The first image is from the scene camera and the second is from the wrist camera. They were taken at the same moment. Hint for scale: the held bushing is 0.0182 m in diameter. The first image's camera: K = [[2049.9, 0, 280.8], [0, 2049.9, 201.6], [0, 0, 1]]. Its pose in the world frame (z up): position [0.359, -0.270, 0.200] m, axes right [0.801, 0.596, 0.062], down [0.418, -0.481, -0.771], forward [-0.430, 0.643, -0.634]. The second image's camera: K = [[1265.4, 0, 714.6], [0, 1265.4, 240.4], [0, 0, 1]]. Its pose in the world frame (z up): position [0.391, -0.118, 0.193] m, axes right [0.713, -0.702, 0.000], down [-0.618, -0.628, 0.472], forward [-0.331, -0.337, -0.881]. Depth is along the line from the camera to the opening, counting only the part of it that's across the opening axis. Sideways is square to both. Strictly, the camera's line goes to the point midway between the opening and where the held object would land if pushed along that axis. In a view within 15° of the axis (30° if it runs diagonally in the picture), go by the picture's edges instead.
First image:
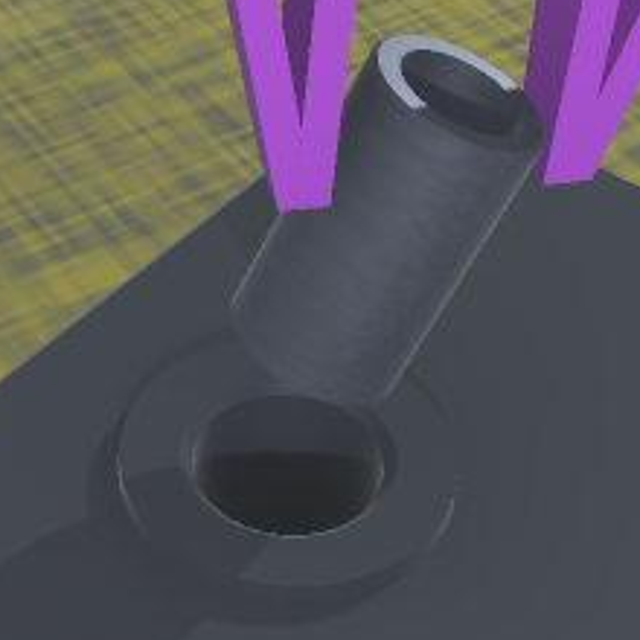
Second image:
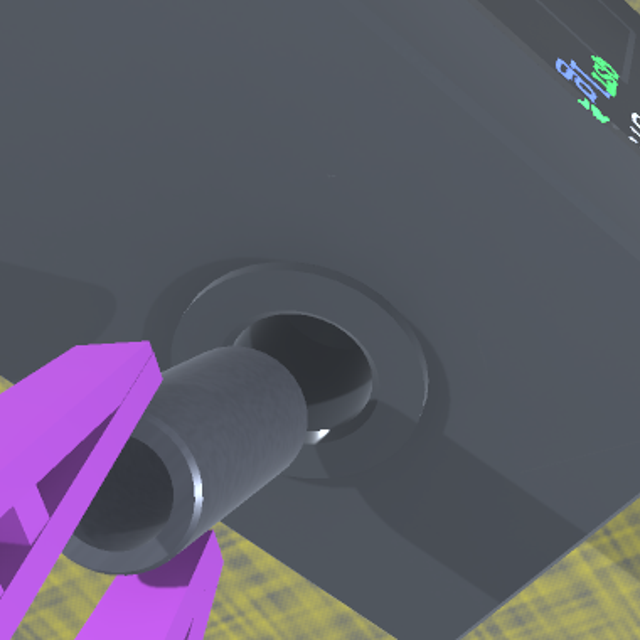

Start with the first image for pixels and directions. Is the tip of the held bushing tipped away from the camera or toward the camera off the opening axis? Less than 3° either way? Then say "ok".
toward
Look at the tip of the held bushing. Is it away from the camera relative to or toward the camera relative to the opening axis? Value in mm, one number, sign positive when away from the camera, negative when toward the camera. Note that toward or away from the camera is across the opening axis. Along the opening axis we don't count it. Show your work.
The first image: tip at (314, 340), opening at (288, 454)
The second image: tip at (237, 416), opening at (298, 379)
Let g be the gap along the axis, d the offset away from the first image's camera, and s the offset to the right in the first image
s ≈ 1.4 mm
In the first image it looks 11.4 mm out along the axis: 0.69 g + 0.72 d = 11.4
In the second image it looks -4.7 mm across the axis (right is positive): -0.96 d - 0.29 s = -4.7
Solving: g = 11.9 mm, d = 4.5 mm
Answer: 4.5
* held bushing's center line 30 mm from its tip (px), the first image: (453, 105)
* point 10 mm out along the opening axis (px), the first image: (295, 383)
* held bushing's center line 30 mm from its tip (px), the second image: (120, 487)
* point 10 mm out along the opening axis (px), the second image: (276, 422)
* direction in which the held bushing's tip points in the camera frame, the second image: [0.03, -0.11, 0.99]
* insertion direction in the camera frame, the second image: [0.00, -0.47, 0.88]
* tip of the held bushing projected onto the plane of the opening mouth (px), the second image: (266, 364)
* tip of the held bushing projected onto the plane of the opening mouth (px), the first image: (305, 423)
